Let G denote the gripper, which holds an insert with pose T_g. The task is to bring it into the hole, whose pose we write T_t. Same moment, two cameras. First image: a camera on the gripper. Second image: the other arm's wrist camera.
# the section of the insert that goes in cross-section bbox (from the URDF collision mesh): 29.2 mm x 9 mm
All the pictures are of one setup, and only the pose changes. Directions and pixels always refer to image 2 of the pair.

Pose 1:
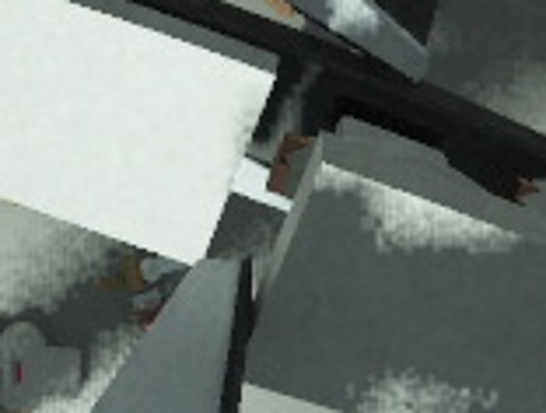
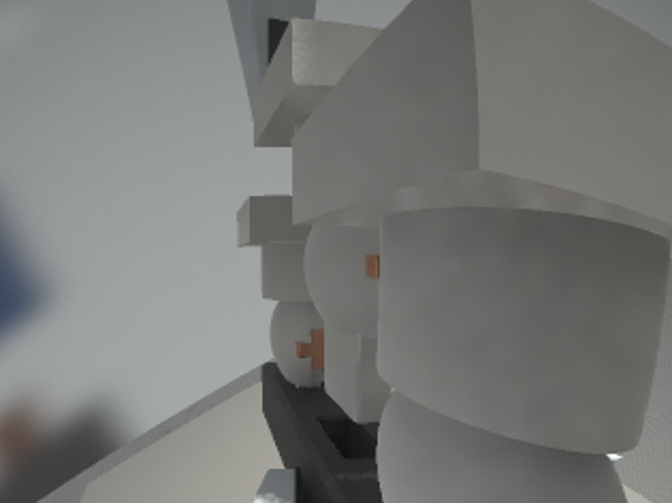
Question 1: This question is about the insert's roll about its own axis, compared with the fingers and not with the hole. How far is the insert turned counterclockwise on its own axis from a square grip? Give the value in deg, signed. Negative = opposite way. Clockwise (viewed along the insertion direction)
-19
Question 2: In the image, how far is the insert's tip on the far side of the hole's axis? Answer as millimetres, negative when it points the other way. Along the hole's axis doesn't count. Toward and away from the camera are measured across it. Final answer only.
1.4
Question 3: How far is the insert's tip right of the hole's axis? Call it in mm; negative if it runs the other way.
1.4
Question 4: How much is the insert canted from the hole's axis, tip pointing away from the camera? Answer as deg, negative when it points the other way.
0
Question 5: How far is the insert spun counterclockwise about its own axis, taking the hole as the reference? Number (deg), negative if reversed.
1

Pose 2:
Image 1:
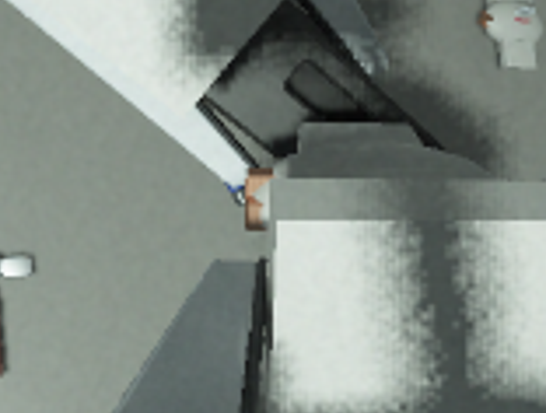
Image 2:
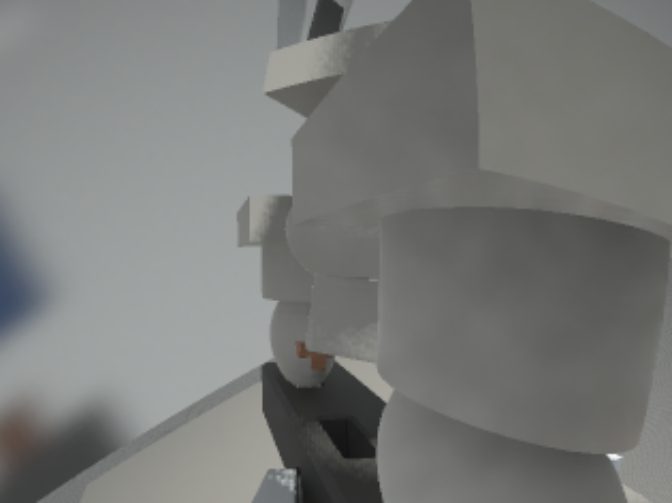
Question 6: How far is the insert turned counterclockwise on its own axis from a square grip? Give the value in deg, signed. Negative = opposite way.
-1
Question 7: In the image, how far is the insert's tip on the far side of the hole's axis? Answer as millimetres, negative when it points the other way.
5.3
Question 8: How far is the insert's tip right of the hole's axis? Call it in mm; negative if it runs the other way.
1.5
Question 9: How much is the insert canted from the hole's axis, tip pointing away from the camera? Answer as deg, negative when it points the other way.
-9
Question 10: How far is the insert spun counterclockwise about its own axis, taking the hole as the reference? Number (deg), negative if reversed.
39

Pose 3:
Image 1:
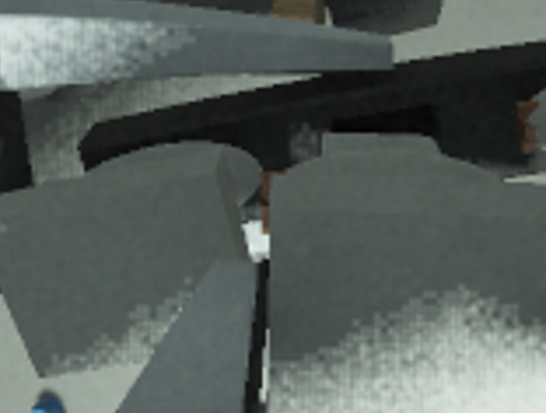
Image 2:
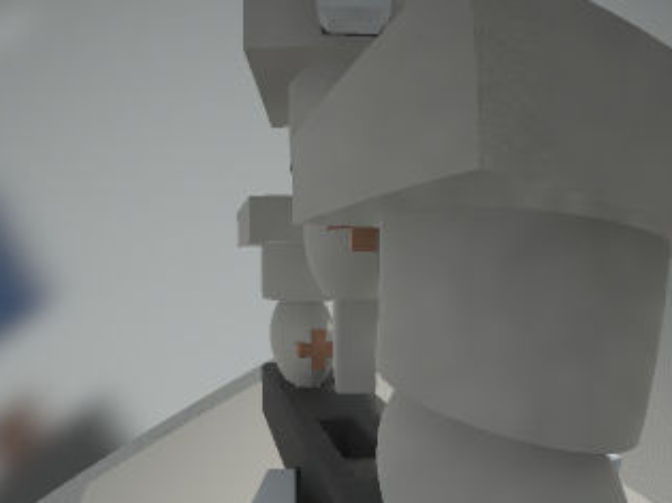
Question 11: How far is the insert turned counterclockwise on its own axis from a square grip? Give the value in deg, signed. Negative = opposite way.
0
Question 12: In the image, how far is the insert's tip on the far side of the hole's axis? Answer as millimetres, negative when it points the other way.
-3.8
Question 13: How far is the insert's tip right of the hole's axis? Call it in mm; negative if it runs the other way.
0.6
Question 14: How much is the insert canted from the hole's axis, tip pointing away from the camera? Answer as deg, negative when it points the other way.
-2
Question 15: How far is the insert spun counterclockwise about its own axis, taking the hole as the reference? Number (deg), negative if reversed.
-13

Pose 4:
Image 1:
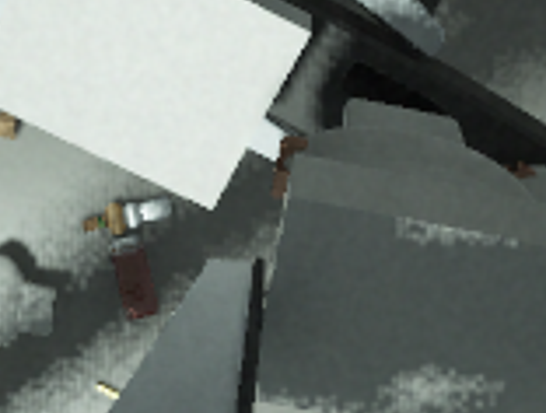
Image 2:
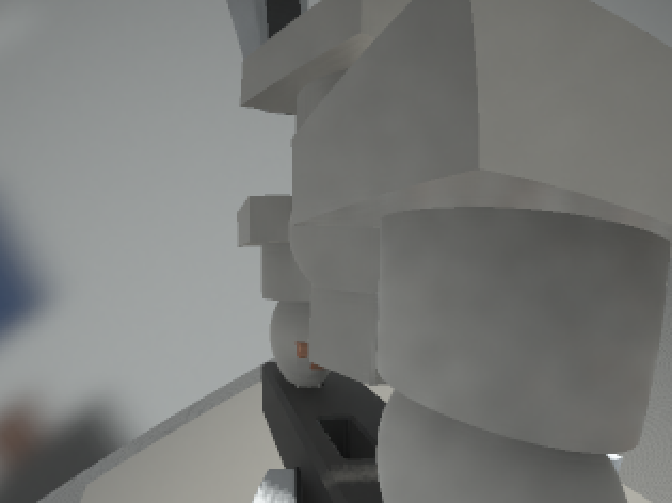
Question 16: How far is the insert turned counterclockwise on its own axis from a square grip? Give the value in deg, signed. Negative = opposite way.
-8
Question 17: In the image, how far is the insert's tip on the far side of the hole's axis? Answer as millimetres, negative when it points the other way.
0.0
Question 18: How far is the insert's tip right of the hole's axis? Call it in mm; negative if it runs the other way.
0.0
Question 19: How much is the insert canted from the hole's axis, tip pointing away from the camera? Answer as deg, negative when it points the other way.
-1
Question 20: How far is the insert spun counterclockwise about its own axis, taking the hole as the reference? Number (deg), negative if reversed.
18

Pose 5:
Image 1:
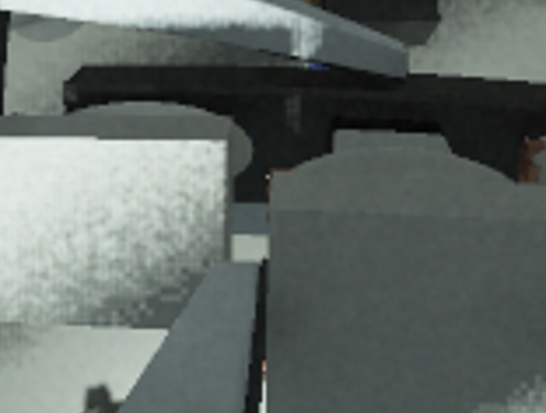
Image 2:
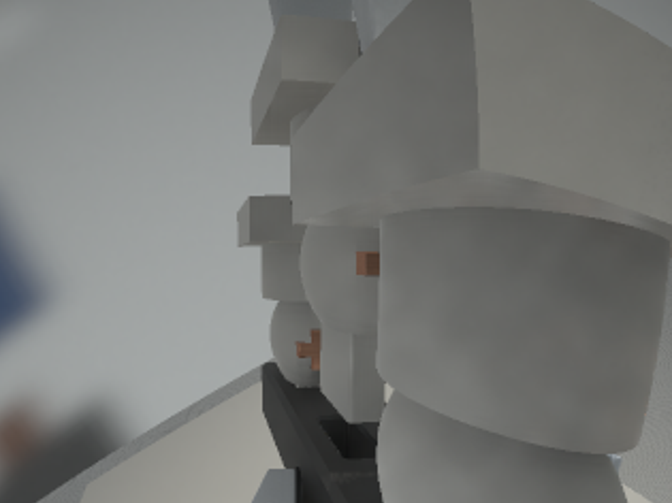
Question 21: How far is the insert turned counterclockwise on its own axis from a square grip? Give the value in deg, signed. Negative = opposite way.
0
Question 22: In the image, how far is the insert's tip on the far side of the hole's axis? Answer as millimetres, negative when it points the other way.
0.0
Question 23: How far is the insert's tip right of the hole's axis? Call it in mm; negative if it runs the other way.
0.0
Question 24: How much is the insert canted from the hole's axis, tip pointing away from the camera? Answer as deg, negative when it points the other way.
0
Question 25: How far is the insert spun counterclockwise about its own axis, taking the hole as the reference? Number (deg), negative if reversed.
0
